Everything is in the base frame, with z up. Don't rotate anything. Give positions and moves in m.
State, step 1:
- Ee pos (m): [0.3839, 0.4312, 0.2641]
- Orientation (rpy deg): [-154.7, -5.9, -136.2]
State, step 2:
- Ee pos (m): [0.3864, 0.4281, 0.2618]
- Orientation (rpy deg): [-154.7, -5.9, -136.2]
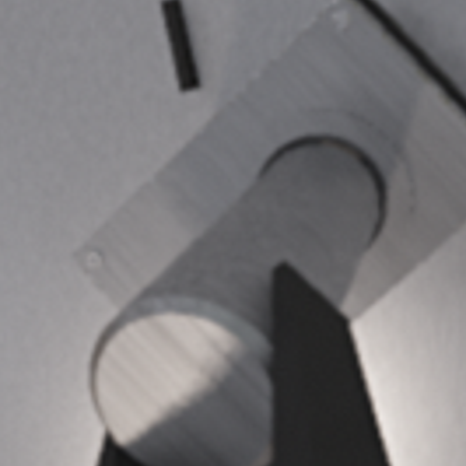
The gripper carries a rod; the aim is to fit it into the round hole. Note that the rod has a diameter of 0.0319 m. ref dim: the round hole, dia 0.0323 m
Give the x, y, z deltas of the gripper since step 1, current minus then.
[0.0025, -0.0031, -0.0023]
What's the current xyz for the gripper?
[0.3864, 0.4281, 0.2618]
